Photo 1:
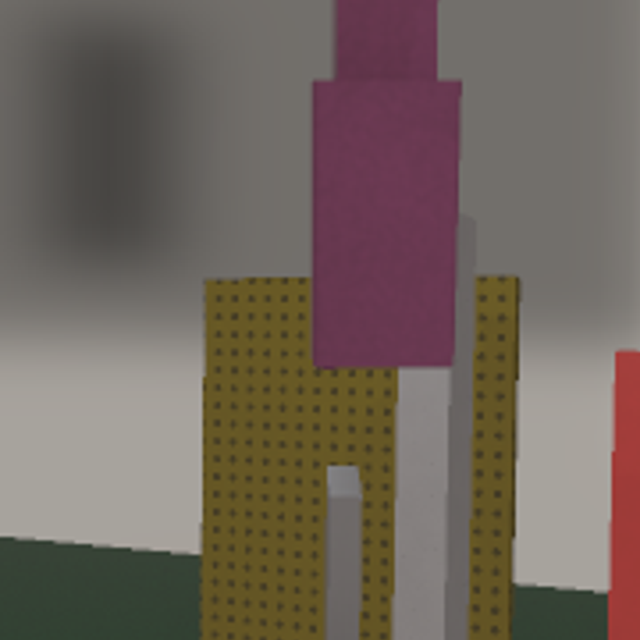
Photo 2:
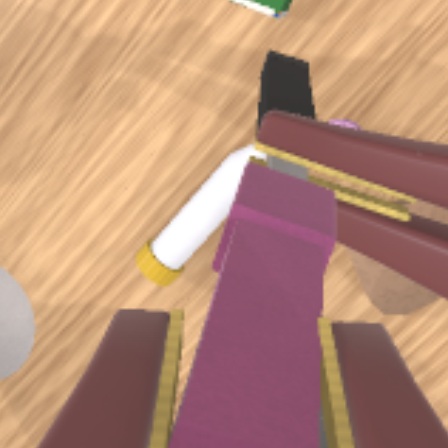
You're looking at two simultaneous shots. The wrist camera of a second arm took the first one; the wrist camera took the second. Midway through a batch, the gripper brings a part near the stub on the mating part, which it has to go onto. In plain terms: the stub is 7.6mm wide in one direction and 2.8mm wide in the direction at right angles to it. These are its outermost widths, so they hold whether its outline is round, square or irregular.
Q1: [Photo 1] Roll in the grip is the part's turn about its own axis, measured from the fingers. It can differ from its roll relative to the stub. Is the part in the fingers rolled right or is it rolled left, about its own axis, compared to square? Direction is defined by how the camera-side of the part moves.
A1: left
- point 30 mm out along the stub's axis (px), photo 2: x=290, y=269
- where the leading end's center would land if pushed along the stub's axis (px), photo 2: x=281, y=184
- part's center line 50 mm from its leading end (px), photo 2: x=258, y=342
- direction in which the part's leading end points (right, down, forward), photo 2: [0.13, -0.22, 0.97]
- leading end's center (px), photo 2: x=281, y=205
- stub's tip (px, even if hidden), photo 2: x=288, y=202
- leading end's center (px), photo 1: x=377, y=351
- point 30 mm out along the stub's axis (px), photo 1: x=347, y=127
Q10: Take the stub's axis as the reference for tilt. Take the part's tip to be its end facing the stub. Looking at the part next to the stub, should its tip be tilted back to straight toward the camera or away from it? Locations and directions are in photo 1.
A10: Its tip should be tilted back away from the camera.
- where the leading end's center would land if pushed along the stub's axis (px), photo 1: x=374, y=470
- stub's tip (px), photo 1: x=343, y=479
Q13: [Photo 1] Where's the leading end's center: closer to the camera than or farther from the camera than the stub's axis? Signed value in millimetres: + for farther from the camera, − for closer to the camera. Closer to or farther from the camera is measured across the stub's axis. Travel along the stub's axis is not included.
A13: 2.5
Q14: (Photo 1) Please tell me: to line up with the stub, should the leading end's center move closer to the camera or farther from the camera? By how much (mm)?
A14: closer, 2.5 mm
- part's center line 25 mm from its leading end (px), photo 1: x=380, y=50
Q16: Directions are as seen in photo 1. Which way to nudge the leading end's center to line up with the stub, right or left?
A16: left
